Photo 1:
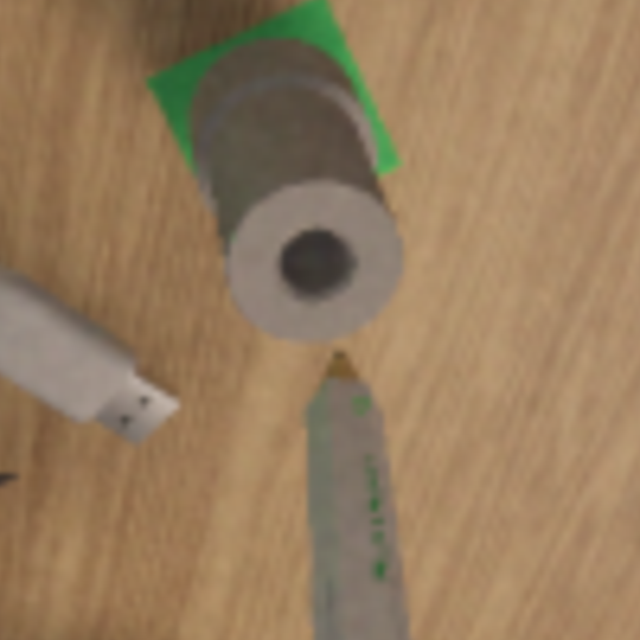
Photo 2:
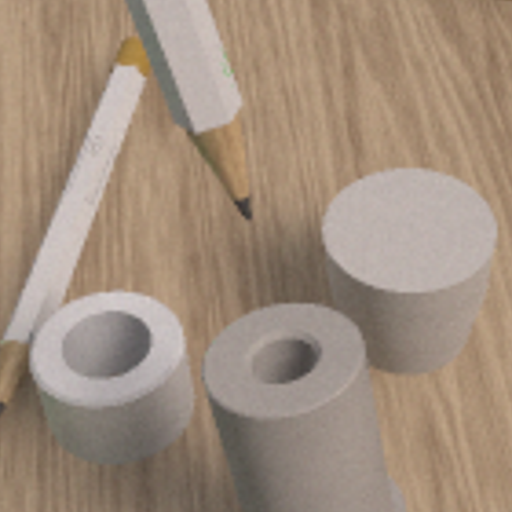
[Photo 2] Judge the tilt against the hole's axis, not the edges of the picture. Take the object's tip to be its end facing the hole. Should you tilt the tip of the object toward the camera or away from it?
away
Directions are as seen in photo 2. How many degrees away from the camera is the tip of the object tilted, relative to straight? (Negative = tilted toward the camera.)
-2°
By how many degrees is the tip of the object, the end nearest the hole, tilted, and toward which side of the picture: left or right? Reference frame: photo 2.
6° to the right
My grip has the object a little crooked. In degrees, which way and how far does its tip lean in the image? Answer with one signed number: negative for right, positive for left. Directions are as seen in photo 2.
-6°
